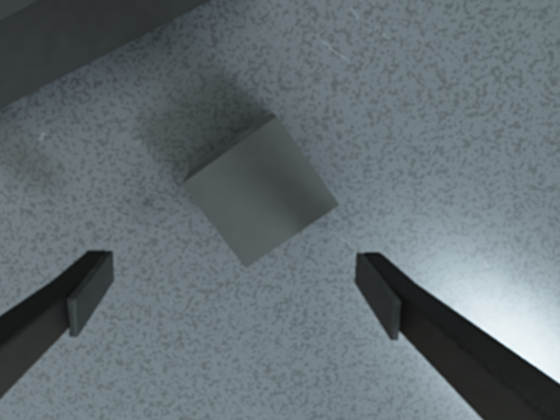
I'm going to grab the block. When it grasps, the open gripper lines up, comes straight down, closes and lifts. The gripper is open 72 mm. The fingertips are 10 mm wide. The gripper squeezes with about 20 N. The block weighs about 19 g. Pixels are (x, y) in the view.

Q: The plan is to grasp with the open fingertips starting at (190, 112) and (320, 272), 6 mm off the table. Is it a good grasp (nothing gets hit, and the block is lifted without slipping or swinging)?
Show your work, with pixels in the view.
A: Way in: clear.
The fingers overlap it by 11 mm from their tips.
Width at the pads: 33 mm
Once gripped, the pads press on it head-on.
Weight: about 19 g
Center of mass: (258, 186), 2 mm horizontally from the middle of where it's gripped
The pads can hold that.
Answer: Yes.
